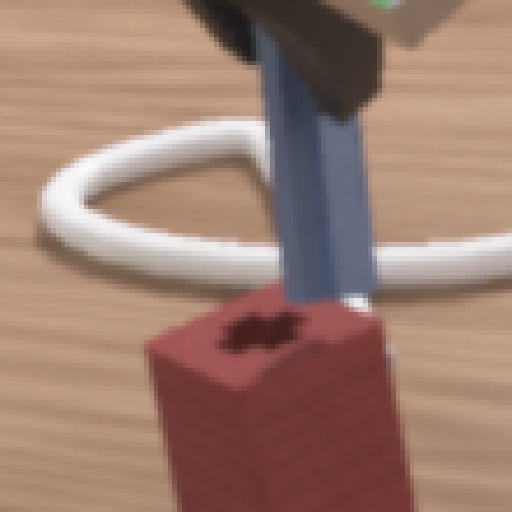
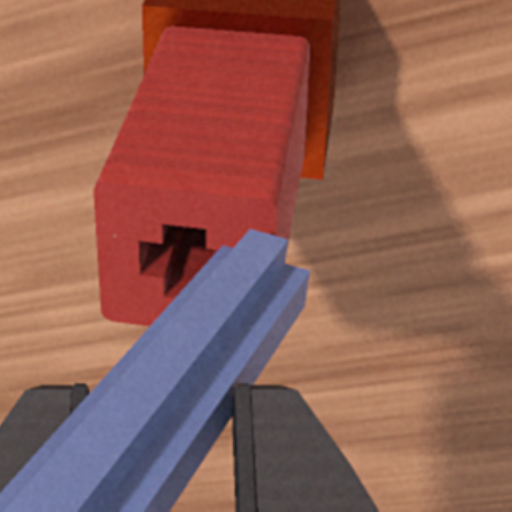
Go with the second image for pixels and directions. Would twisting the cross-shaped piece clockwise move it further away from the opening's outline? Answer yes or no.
Yes
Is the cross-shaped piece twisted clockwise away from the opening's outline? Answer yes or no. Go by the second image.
Yes
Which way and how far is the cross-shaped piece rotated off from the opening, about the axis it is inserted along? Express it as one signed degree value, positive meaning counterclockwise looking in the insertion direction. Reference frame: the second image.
-3°
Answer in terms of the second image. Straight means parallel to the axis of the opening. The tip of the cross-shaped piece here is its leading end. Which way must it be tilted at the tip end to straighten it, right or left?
left
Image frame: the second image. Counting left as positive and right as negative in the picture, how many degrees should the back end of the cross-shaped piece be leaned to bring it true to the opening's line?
-14°
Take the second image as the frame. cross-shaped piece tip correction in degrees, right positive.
-14
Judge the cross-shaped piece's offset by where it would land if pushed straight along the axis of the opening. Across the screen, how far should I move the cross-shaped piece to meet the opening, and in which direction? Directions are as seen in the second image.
8.1 mm to the left
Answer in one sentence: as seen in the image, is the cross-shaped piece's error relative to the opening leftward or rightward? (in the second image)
Its error is rightward.
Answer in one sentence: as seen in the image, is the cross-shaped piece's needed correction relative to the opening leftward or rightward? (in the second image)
Its needed correction is leftward.
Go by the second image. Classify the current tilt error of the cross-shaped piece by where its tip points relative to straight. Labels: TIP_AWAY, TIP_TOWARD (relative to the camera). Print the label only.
TIP_AWAY
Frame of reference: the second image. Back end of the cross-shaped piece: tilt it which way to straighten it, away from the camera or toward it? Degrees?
Away from the camera, 10°
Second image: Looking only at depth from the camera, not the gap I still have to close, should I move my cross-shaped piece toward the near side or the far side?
Toward the far side.
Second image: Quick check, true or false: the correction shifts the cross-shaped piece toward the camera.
False
